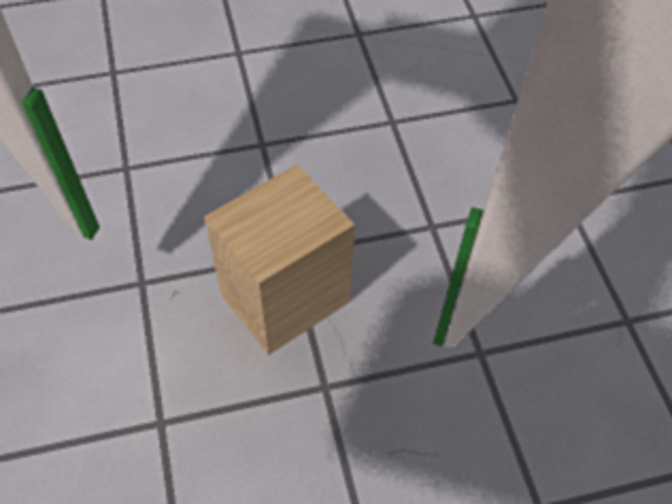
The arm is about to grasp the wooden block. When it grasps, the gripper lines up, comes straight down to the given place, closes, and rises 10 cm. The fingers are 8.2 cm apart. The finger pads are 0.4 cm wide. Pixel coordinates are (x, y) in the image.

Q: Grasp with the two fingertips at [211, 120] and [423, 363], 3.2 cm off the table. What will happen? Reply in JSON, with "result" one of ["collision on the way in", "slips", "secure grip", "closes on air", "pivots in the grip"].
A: {"result": "secure grip"}
